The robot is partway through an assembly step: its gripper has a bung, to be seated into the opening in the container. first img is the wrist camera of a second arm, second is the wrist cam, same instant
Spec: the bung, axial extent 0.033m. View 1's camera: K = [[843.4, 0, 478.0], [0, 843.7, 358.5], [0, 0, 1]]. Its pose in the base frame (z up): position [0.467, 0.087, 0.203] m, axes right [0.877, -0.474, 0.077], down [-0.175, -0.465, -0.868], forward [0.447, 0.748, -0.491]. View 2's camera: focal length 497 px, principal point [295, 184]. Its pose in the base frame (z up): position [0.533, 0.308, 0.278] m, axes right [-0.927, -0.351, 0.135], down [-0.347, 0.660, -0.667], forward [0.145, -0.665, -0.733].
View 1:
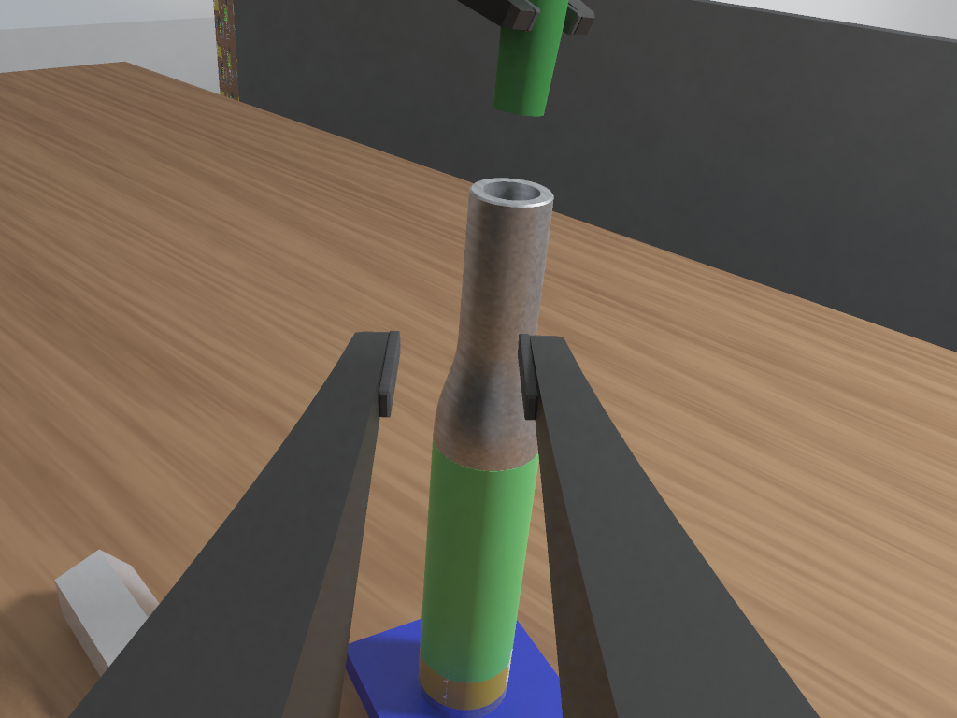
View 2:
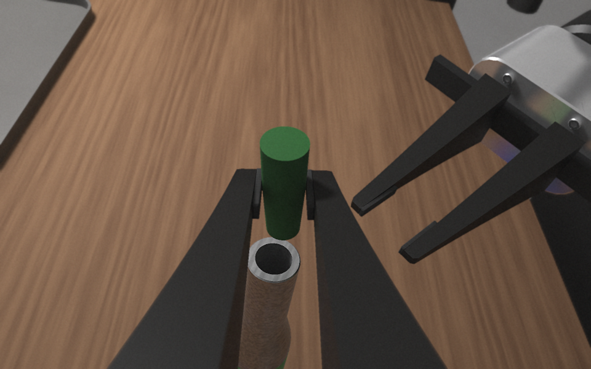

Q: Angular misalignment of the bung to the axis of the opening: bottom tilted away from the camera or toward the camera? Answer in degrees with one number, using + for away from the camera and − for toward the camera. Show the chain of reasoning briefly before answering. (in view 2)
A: Bottom at [283, 226]
30 mm back along its center line: [284, 150]
If it were straight, that would be at [297, 151]
The difference has a component of 1.3 px toward the camera
At about 2.86 px/mm, that's 1.3 / 2.86 = 0.5 mm
Its top leans asin(0.5 / 30) = 1° that way, so its bottom points away from the camera
Answer: 1
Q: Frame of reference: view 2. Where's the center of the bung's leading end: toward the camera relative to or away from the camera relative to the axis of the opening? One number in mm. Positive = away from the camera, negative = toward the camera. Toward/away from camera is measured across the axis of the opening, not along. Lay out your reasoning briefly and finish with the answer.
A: View 2: bottom at [283, 226], opening at [273, 258]
View 1: bottom at [518, 110], opening at [511, 190]
Let g be the gap along the axis, d the offset away from view 2's camera, and s the offset to the right in view 2
s ≈ 1.0 mm
In view 2 it looks 9.3 mm out along the axis: 0.56 g + 0.83 d = 9.3
In view 1 it looks 14.7 mm out along the axis: 0.95 g - 0.22 d - 0.22 s = 14.7
Solving: g = 15.8 mm, d = 0.5 mm
Answer: 0.5
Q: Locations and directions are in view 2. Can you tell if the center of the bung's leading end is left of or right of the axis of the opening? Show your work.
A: Bottom at [283, 226], opening at [273, 258]
Gap along the axis ≈ 15.9 mm
Pushed straight in, it lands at [277, 257]
Its miss has a component of 3.1 px right
Scale that way ≈ 3.25 px/mm
Offset = 3.1 / 3.25 = 1.0 mm
Answer: right
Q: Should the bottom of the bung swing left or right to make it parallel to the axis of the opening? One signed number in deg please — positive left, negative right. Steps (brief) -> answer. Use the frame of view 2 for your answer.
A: Bottom at [283, 226]
30 mm back along its center line: [284, 150]
If it were straight, that would be at [297, 151]
The difference has a component of 12.8 px left
At about 4.16 px/mm, that's 12.8 / 4.16 = 3.1 mm
Its top leans asin(3.1 / 30) = 6° that way, so its bottom points right
Answer: 6
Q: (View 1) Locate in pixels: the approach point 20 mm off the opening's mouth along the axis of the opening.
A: [522, 86]
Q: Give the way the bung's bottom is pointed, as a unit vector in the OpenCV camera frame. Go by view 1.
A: [-0.14, 0.90, 0.42]
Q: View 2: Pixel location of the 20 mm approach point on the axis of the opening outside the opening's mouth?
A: [281, 218]
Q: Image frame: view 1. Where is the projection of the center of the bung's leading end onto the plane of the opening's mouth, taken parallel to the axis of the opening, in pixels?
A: [510, 192]
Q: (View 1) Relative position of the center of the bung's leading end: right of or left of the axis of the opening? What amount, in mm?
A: 0.3 mm left
